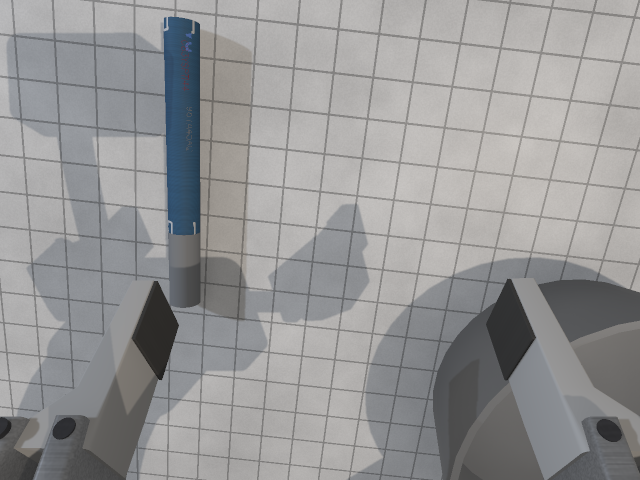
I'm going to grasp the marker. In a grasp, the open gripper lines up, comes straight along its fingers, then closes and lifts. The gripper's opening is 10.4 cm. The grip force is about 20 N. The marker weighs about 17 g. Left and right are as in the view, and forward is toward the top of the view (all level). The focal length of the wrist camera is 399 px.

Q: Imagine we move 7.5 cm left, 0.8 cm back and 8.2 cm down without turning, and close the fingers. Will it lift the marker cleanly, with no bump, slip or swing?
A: Yes.

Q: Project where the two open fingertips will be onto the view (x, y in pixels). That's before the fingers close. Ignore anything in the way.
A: (90, 253) and (285, 251)

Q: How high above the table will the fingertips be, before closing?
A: 1.0 cm

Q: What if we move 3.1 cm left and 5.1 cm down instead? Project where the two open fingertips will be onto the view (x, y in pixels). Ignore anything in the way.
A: (144, 257) and (378, 255)

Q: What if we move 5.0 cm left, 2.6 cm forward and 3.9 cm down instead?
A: (77, 203) and (334, 200)

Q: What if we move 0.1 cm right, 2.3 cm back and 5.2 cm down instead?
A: (220, 304) and (446, 303)

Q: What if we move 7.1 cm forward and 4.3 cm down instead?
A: (195, 84) and (470, 79)
